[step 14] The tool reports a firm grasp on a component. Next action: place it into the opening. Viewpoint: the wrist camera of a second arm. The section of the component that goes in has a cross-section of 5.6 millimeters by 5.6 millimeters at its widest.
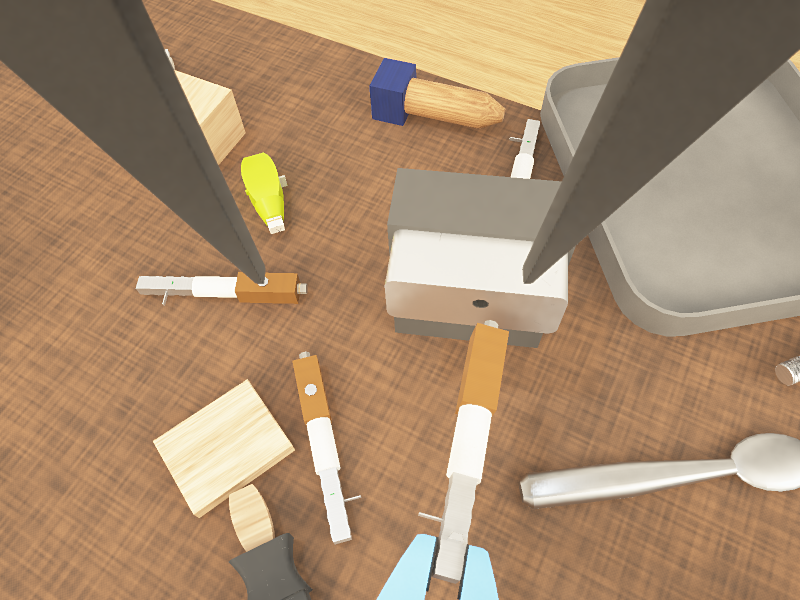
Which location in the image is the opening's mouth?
(480, 303)

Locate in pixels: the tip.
(491, 324)

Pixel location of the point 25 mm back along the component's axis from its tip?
(481, 378)

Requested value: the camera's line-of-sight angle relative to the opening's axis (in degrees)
59.7

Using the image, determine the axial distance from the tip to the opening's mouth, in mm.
8.7

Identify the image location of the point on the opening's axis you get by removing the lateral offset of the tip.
(478, 322)

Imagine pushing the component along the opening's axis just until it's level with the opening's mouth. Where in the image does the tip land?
(492, 305)

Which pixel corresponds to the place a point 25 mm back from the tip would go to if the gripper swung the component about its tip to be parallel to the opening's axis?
(486, 381)

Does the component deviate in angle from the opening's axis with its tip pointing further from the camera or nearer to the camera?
further

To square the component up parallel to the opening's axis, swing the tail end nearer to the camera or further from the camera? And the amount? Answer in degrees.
4.6° further

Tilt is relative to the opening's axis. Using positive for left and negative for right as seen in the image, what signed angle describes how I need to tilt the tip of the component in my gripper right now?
5.1°
